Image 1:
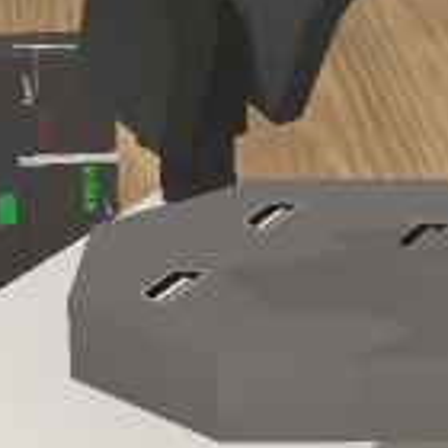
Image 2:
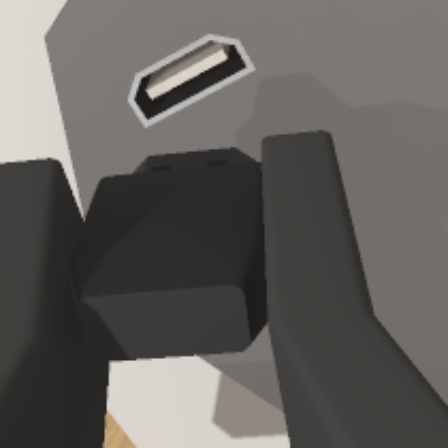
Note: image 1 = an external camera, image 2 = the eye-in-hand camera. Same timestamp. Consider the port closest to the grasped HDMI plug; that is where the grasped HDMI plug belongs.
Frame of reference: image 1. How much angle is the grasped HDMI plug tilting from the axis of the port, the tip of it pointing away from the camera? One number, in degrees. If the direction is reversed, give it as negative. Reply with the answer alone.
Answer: 0
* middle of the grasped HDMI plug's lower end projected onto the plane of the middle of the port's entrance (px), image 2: [204, 112]
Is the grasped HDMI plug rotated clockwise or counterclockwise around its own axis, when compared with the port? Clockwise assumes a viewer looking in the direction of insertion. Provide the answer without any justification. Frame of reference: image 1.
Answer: clockwise
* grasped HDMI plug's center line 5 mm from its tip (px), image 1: [194, 163]
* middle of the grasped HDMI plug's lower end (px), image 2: [194, 168]
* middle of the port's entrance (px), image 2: [186, 76]
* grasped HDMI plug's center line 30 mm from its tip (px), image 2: [167, 309]
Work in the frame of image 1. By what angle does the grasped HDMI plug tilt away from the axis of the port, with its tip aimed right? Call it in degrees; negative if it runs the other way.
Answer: 1
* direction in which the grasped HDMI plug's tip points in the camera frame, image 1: [0.01, 0.94, 0.33]
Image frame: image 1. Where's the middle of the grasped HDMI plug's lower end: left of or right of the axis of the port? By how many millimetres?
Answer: right, 4.4 mm
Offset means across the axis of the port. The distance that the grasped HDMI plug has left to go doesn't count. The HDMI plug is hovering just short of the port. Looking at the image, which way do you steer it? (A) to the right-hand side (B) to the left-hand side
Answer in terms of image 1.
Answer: B
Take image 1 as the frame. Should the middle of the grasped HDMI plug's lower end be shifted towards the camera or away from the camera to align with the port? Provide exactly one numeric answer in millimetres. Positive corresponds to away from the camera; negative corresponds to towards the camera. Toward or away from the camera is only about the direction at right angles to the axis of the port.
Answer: 2.7
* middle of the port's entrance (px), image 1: [172, 284]
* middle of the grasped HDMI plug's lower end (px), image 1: [195, 192]
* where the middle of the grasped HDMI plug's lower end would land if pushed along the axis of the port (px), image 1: [198, 288]
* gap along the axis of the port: 17.1 mm
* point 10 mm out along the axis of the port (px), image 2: [179, 106]
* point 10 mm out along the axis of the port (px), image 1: [170, 228]
